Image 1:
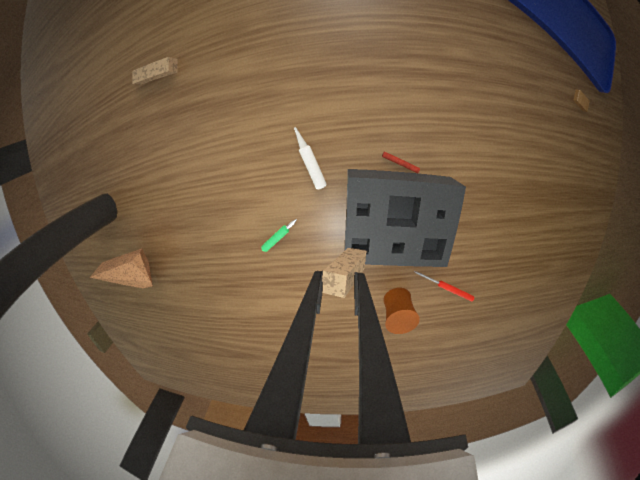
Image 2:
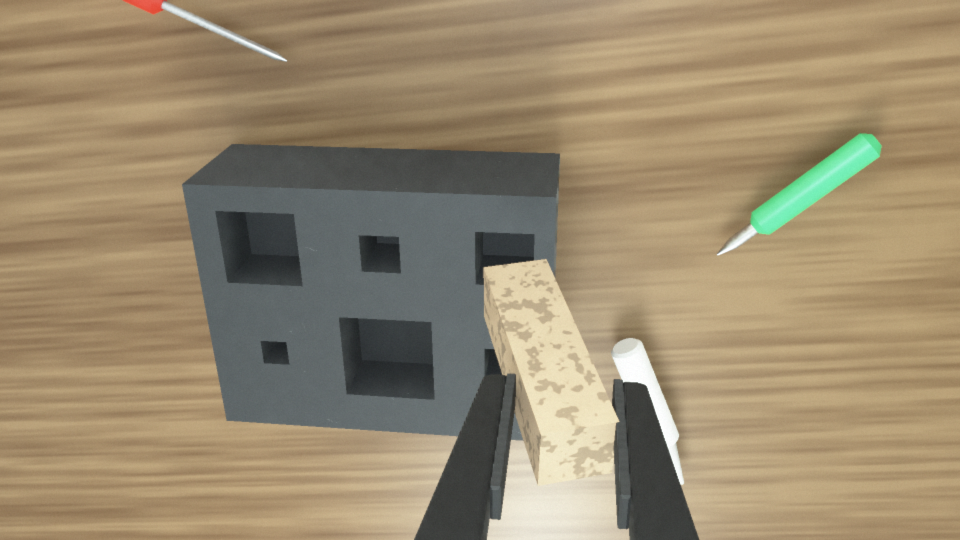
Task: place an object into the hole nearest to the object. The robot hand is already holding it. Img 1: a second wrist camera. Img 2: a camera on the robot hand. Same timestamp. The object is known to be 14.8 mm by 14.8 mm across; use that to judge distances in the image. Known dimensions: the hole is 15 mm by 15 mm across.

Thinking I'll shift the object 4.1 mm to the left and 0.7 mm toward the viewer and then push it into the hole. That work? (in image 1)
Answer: No. That move goes the wrong way. Tilt the object's rear end 16° to the right and 14° away from the viewer, pivoting on its tip. Shift the object 4.1 mm to the right and 0.7 mm toward the viewer. Then slide it straight in.
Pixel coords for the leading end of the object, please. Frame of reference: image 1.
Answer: [356, 258]
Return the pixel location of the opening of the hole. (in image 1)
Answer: [360, 246]
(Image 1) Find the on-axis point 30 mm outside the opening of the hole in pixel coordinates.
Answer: [362, 266]
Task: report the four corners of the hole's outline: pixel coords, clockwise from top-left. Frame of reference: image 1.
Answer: [351, 237], [370, 238], [368, 254], [350, 253]
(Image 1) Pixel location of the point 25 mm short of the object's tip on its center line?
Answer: [346, 269]
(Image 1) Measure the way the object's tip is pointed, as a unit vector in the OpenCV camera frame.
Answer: [0.42, -0.24, 0.88]
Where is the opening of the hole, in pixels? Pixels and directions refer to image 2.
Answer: [504, 259]
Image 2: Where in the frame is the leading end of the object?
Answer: [514, 288]
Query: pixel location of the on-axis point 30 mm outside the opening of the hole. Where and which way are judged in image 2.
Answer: [492, 319]
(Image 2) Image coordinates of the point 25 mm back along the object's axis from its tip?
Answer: [542, 361]
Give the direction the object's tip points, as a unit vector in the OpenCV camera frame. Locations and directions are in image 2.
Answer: [-0.20, -0.60, 0.77]
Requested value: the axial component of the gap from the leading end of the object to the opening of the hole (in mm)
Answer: 17.2 mm
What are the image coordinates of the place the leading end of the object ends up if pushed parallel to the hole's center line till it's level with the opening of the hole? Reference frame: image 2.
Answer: [519, 256]
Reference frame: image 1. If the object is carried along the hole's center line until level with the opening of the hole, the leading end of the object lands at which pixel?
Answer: [355, 247]
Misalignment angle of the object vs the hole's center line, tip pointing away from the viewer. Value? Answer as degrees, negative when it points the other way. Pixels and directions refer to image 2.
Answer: -8
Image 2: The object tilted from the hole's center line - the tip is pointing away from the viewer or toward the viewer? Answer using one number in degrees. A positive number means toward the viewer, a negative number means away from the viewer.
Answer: 8
